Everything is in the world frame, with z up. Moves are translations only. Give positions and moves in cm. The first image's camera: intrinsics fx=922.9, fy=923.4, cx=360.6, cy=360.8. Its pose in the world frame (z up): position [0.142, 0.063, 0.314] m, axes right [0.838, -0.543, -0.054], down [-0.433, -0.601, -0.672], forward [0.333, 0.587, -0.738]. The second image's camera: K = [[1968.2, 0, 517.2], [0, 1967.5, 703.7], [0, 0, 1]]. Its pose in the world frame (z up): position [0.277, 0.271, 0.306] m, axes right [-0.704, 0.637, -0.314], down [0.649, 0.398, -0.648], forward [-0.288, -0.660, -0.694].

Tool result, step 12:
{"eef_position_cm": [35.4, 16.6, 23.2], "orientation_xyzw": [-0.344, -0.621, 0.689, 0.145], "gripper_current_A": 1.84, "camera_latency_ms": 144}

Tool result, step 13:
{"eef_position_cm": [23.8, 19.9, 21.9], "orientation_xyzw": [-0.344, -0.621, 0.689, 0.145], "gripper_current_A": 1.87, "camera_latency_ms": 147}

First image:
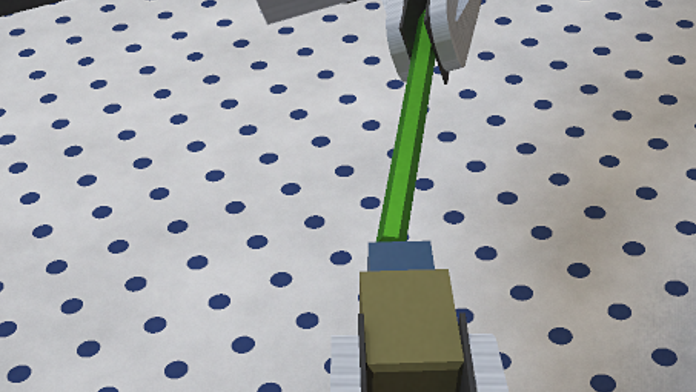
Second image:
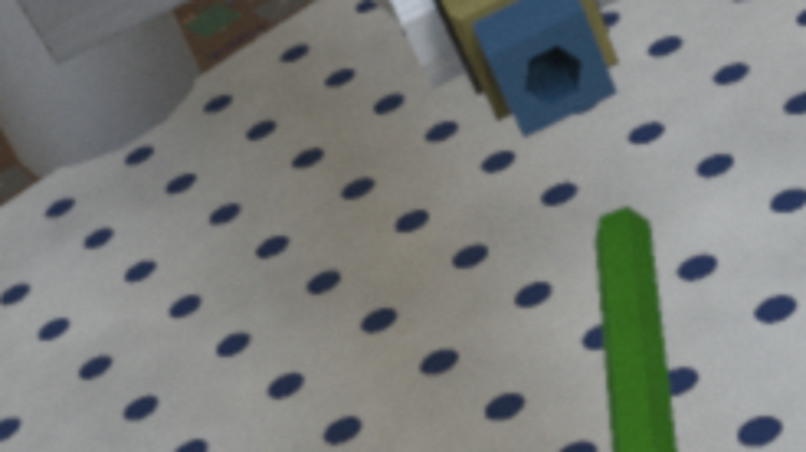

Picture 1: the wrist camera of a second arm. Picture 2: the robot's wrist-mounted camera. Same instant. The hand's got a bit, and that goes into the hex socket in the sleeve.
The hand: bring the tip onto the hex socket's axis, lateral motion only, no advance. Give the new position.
[23.8, 19.9, 22.7]

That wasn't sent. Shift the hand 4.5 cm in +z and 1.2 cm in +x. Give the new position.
[25.0, 19.9, 26.4]
